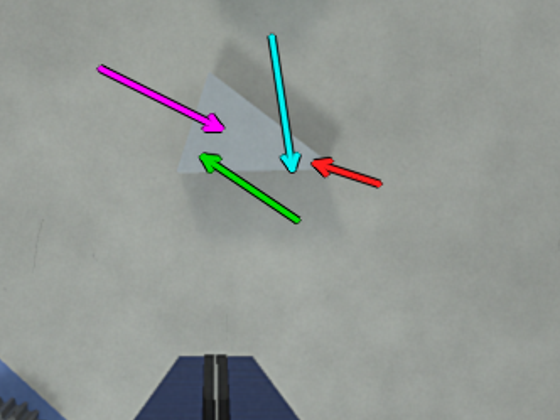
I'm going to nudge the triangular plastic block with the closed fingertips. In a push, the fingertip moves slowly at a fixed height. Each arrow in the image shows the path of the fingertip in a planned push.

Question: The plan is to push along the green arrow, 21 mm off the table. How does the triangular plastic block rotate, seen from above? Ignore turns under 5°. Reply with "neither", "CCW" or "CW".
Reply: CW
